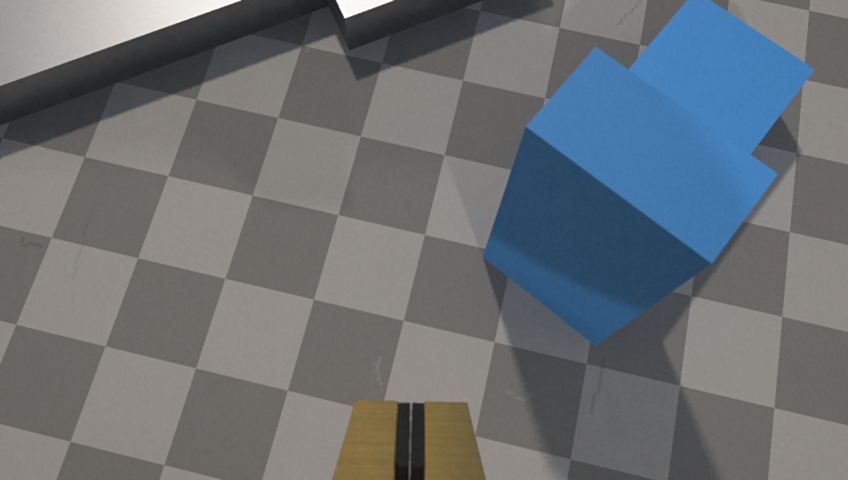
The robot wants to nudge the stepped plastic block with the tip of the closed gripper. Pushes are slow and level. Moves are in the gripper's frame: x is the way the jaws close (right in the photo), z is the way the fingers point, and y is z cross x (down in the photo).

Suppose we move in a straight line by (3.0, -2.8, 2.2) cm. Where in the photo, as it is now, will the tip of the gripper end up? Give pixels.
(594, 213)

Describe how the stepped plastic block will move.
It slides along with almost no turn.

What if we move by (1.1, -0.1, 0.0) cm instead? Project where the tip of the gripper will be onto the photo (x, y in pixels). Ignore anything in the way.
(482, 424)
